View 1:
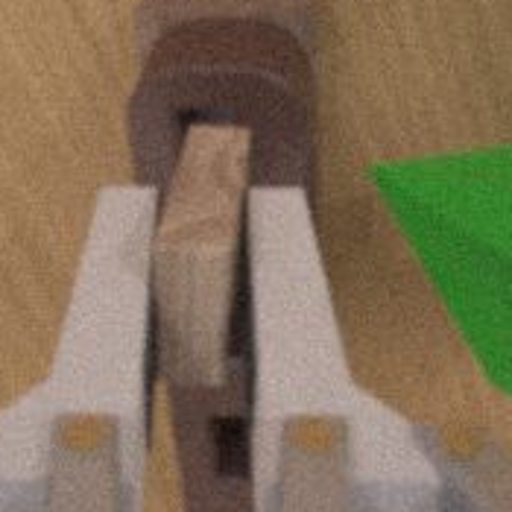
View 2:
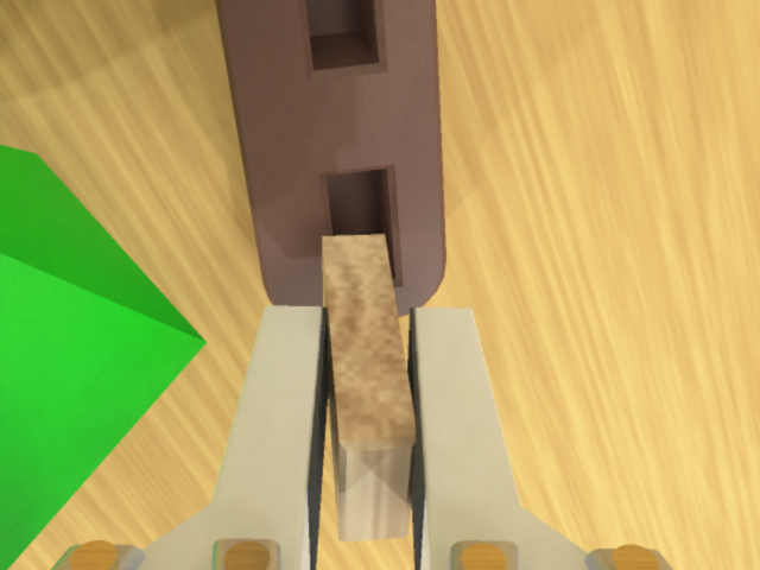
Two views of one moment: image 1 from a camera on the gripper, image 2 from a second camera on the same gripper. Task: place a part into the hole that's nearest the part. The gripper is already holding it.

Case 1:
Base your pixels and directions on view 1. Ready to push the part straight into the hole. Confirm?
No. Tilt the part's back end 9.9° to the far side, pivoting on its leading end. Turn it 5.2° counterclockwise, as seen from its back end. Move the part 2.4 mm left and 3.9 mm to the far side. Then guide it straight in.
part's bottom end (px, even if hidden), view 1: (218, 183)
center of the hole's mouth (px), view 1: (208, 163)
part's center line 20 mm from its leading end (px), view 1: (207, 237)
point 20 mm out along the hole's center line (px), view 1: (193, 229)
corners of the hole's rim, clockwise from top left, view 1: (175, 112), (232, 111), (239, 212), (186, 211)
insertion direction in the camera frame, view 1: [0.12, -0.55, 0.83]
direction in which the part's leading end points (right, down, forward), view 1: [0.09, -0.40, 0.91]
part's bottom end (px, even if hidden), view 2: (352, 283)
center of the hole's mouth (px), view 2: (362, 232)
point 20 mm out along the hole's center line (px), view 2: (377, 293)
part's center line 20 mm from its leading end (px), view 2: (362, 371)
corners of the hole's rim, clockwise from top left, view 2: (326, 178), (388, 171), (396, 281), (339, 289)
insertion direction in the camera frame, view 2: [-0.13, -0.52, 0.84]
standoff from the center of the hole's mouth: 10.9 mm
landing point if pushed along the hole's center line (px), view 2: (345, 250)
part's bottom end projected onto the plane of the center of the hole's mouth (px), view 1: (225, 149)
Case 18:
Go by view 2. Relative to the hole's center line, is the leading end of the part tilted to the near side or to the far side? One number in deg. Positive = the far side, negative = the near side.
-9.3
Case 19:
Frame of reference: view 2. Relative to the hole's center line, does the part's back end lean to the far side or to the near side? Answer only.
far side
